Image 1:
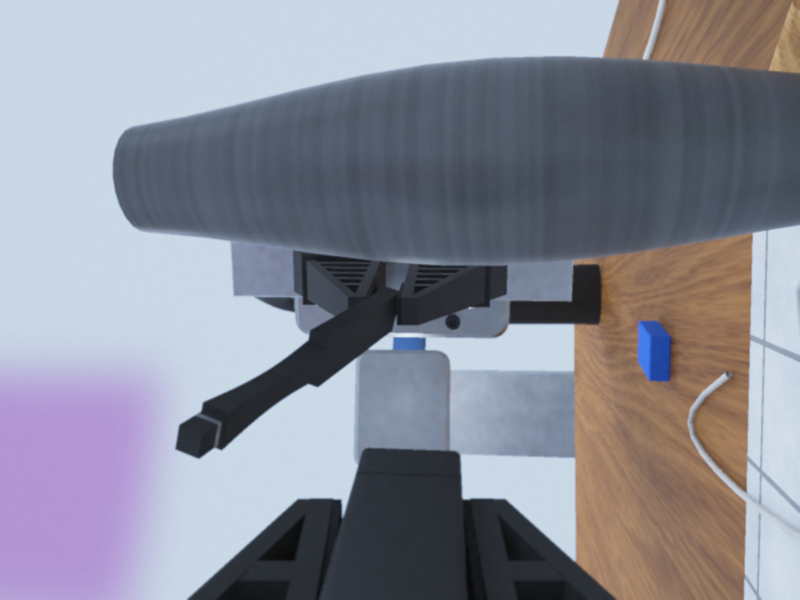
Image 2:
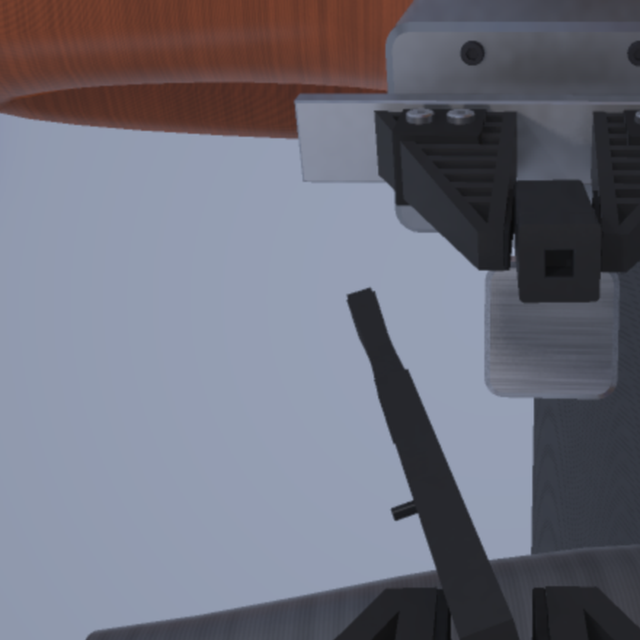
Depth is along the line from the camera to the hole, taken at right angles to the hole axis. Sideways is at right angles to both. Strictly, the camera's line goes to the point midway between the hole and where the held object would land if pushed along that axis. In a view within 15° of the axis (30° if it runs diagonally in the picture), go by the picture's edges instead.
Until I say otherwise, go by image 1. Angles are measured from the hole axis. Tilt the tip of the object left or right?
Right
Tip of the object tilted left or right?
Left
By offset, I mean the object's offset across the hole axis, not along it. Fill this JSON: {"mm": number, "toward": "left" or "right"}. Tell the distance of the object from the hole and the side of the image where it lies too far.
{"mm": 28.6, "toward": "left"}
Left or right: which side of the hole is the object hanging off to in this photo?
left
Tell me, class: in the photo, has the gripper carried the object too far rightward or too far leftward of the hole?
It has carried it too far leftward.
